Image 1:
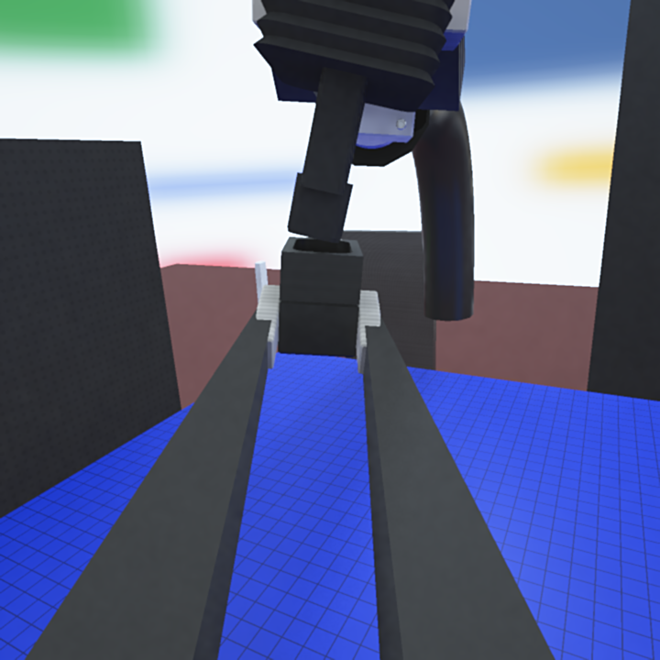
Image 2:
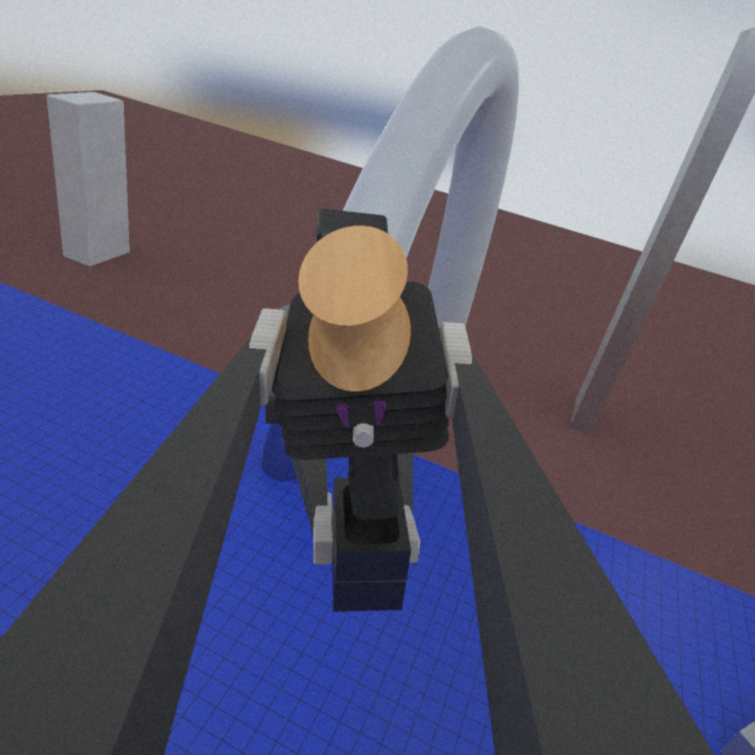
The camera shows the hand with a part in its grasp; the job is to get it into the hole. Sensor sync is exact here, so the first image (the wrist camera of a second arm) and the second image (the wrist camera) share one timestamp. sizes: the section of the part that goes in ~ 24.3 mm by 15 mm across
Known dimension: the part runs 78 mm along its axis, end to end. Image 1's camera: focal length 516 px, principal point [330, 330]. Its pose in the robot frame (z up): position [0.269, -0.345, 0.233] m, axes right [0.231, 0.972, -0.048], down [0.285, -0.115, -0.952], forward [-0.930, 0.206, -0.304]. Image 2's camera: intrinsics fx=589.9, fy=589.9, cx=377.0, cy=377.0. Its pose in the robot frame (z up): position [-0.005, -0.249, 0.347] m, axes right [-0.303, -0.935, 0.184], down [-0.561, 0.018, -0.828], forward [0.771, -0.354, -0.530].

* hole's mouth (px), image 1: [322, 245]
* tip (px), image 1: [315, 233]
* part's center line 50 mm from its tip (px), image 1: [354, 44]
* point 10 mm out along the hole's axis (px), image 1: [324, 211]
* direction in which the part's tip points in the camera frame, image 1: [-0.21, 0.94, 0.28]
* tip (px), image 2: [376, 491]
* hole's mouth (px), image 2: [370, 511]
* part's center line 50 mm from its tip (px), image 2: [363, 362]
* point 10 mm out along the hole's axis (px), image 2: [372, 488]
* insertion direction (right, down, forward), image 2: [-0.08, 0.83, 0.55]
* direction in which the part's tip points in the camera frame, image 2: [0.07, 0.82, 0.57]
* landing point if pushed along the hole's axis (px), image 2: [375, 500]
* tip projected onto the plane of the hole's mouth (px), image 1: [315, 247]
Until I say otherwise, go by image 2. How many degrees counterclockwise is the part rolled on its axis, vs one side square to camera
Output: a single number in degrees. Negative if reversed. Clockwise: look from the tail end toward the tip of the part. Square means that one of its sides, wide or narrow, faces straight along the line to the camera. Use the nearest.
-3
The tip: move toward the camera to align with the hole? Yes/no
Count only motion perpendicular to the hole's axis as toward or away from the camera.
yes
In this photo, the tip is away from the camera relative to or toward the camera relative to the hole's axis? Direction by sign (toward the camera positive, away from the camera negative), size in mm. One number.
-5
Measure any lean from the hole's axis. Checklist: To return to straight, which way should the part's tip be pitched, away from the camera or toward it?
The tip should be pitched 2° toward the camera.
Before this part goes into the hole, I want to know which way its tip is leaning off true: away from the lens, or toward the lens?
Away from the lens
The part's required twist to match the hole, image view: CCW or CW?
CCW
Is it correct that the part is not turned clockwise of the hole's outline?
No
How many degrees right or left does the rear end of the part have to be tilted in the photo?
9° right.
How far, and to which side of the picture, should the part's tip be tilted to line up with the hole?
9° to the left
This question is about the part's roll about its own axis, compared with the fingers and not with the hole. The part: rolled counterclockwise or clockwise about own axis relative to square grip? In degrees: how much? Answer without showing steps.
counterclockwise, 2°
